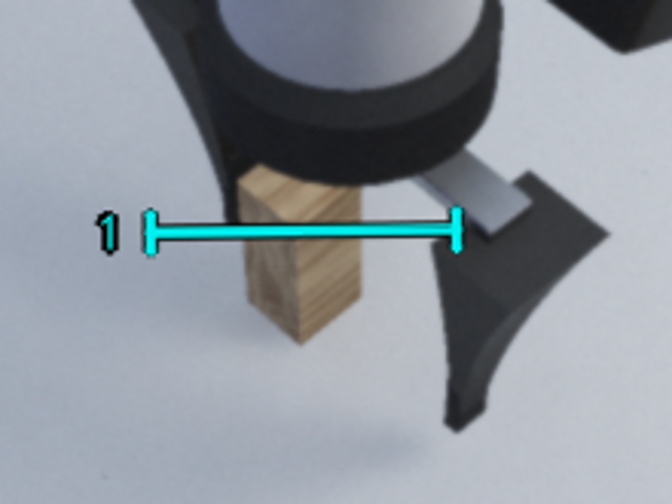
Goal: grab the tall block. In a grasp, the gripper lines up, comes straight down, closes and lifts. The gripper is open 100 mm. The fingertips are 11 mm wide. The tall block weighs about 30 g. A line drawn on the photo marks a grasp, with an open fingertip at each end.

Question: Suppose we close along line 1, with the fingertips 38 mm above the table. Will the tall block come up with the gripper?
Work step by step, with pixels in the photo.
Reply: Open fingertips: (150, 232) and (456, 229)
Way in: clear.
The fingers overlap it by 28 mm from their tips.
Width at the pads: 38 mm
Once gripped, the pads press on it head-on.
Weight: about 30 g
Center of mass: (302, 242), 1 mm horizontally from the middle of where it's gripped
The pads can hold that.
Answer: Yes.
